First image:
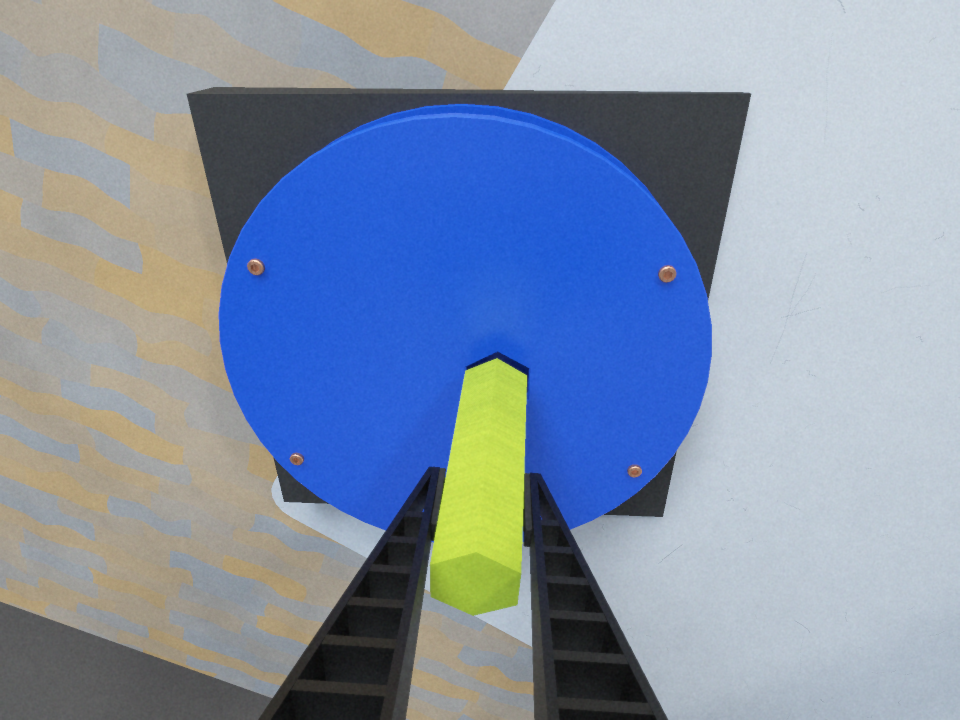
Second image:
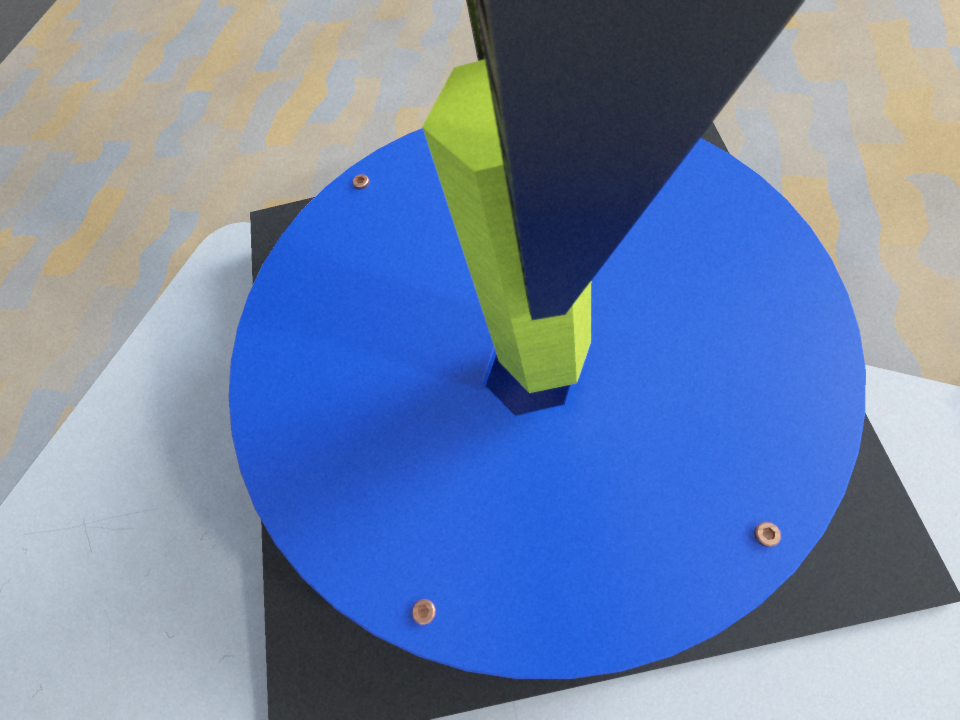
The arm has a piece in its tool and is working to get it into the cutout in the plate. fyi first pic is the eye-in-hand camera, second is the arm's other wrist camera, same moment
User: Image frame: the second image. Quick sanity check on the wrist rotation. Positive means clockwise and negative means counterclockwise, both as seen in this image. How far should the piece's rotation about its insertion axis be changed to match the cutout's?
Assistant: -3°
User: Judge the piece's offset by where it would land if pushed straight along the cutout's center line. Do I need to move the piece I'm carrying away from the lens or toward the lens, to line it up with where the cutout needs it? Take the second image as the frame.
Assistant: I need to move it toward the lens.
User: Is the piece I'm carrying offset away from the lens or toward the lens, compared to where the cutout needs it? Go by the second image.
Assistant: It's offset away from the lens.
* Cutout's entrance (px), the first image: (497, 383)
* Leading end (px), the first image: (495, 387)
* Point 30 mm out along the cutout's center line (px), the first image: (492, 447)
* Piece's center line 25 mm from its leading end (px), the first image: (489, 447)
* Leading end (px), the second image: (544, 351)
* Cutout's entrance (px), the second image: (529, 371)
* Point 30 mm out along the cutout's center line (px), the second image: (523, 304)
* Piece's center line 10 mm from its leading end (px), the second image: (541, 329)
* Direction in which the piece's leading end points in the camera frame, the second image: [0.17, 0.42, 0.89]
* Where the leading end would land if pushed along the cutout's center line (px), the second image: (544, 366)
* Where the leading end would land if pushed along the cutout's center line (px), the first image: (496, 373)
